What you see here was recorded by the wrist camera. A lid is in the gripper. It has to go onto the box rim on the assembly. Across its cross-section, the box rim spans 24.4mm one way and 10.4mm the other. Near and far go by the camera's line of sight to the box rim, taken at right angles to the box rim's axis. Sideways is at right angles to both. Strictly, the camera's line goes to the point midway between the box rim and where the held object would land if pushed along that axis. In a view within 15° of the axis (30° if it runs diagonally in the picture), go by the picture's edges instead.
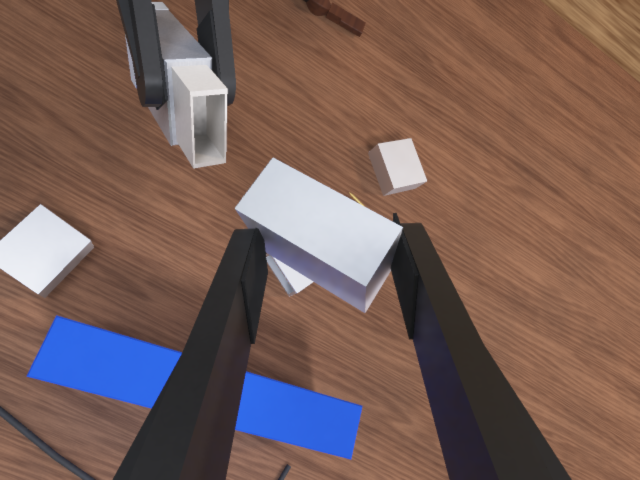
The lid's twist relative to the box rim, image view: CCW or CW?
CCW
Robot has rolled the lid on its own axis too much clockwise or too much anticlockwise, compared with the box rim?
anticlockwise
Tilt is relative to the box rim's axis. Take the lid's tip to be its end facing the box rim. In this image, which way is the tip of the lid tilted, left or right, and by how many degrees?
Left, 22 degrees
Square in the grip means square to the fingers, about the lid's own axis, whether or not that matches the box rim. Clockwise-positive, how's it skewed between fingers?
-6°
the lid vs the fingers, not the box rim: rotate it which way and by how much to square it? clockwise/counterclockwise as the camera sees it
clockwise, 6°
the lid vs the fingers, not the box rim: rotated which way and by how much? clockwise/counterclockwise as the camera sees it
counterclockwise, 6°
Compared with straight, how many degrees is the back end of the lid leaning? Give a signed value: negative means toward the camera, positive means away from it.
+18°
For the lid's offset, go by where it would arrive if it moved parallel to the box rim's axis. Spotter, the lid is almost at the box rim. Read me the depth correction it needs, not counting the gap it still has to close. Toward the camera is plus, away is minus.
+3.4 mm
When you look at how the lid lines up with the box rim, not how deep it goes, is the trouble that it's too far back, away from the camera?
Yes
